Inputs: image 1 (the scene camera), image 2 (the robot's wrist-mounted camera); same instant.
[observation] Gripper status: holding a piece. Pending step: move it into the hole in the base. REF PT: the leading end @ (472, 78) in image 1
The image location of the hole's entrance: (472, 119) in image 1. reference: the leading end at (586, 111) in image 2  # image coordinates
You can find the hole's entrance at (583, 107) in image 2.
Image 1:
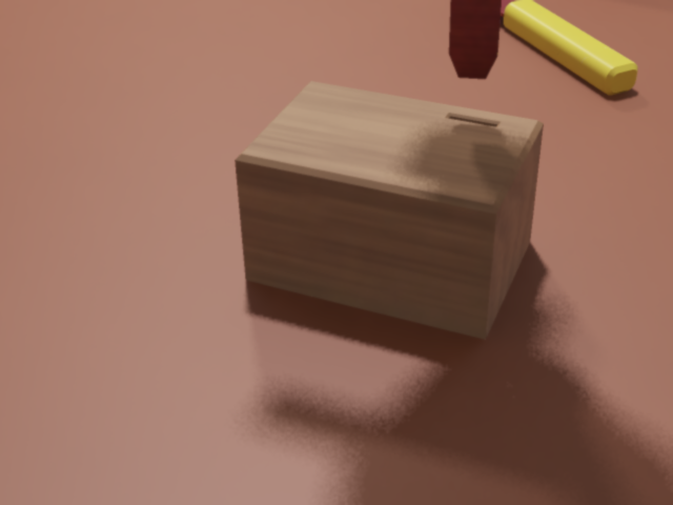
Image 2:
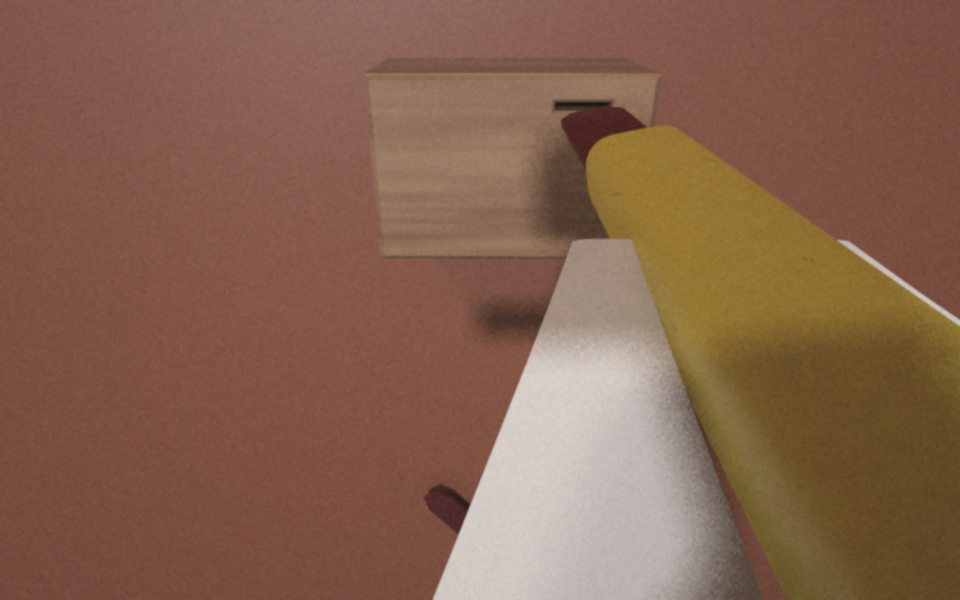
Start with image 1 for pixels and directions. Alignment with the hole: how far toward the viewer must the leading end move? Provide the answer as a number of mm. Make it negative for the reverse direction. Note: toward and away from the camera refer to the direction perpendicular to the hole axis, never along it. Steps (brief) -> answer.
Image 1: leading end at (472, 78), hole at (472, 119)
Image 2: leading end at (586, 111), hole at (583, 107)
Let g be the gap along the axis, d the offset away from image 1's camera, and s the offset to the right in image 1
s ≈ -1.1 mm
In image 1 it looks 12.5 mm out along the axis: 0.88 g + 0.47 d = 12.5
In image 2 it looks 1.3 mm out along the axis: 0.23 g - 0.82 d + 0.52 s = 1.3
Solving: g = 13.4 mm, d = 1.5 mm
Answer: +1.5
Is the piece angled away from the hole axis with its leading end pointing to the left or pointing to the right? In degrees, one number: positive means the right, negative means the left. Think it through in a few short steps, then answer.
Leading end at (472, 78)
20 mm back along its center line: (475, 16)
If it were straight, that would be at (476, 16)
The difference has a component of 0.9 px to the left
At about 3.43 px/mm, that's 0.9 / 3.43 = 0.3 mm
Its back end leans asin(0.3 / 20) = 1° that way, so its leading end points to the right
Answer: +1
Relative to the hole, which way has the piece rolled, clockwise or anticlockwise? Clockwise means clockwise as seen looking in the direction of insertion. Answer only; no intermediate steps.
anticlockwise
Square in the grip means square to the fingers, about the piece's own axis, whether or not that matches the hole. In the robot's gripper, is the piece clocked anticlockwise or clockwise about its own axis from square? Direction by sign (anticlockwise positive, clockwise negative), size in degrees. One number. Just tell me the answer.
+12
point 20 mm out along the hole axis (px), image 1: (476, 60)
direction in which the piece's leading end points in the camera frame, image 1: [0.03, 0.81, 0.58]
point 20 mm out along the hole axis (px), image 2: (596, 121)
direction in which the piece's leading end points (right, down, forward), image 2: [0.02, -0.48, 0.88]
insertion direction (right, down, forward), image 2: [0.00, -0.48, 0.88]
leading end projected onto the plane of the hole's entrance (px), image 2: (578, 102)
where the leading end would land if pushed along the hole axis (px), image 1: (469, 117)
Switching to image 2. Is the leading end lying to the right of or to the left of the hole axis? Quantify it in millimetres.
left, 1.4 mm
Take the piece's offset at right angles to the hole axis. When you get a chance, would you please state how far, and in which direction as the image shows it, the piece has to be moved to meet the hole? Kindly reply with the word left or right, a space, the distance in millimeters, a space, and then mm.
right 1.4 mm
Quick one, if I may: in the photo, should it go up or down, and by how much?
Down, 1.2 mm
